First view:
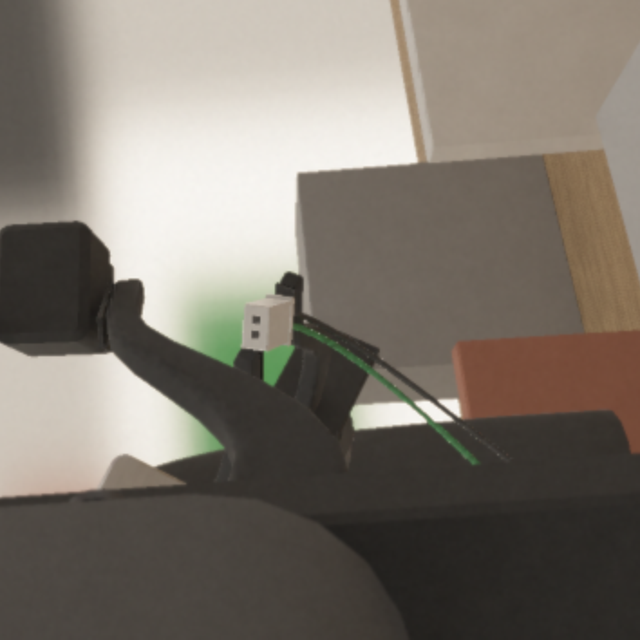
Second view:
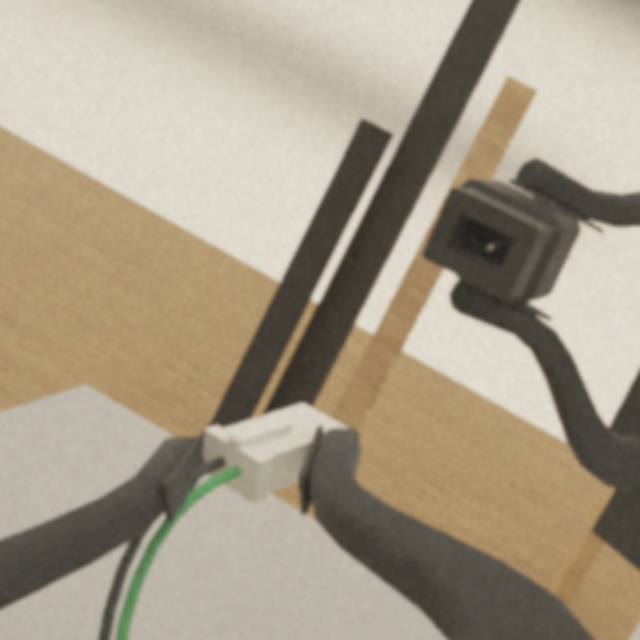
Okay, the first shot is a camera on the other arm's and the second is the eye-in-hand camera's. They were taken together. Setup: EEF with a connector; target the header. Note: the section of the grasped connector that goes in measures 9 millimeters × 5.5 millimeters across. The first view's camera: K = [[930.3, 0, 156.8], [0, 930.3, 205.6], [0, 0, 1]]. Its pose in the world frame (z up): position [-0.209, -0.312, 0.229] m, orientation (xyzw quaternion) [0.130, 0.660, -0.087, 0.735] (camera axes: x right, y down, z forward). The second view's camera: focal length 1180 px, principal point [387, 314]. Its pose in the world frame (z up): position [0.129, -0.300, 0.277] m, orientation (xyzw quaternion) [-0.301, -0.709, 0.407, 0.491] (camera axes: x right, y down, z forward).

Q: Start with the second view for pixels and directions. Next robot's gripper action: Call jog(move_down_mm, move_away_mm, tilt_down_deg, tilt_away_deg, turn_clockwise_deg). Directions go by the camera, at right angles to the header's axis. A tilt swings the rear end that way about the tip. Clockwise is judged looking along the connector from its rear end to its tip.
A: jog(-20.3, -19.9, 0, -20, 10)

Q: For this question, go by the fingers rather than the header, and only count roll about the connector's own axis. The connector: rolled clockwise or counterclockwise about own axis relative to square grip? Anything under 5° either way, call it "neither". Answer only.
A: clockwise

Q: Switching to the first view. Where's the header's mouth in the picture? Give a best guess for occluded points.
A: [80, 309]

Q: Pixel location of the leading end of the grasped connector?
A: [255, 327]

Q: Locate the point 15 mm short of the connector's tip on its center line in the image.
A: [276, 320]

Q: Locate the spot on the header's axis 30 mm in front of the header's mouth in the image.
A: [118, 337]

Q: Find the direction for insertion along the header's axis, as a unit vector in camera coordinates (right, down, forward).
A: [-0.18, -0.29, -0.94]

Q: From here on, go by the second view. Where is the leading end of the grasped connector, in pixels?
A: [325, 432]

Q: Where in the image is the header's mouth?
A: [479, 243]

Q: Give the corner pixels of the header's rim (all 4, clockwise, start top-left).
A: [460, 212], [514, 239], [498, 274], [445, 247]

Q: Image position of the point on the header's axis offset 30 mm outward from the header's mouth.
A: [412, 251]

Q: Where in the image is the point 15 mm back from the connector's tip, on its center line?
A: [244, 461]

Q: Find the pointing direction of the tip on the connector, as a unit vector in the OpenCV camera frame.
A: [0.65, -0.17, 0.74]

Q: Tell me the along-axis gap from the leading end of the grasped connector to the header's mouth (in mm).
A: 30 mm

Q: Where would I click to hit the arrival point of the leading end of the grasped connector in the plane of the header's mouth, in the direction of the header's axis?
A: [402, 399]

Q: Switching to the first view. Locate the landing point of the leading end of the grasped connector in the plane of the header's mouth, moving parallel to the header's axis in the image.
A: [240, 297]

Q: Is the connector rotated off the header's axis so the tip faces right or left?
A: left

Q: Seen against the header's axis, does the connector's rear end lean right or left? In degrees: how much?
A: right, 13°
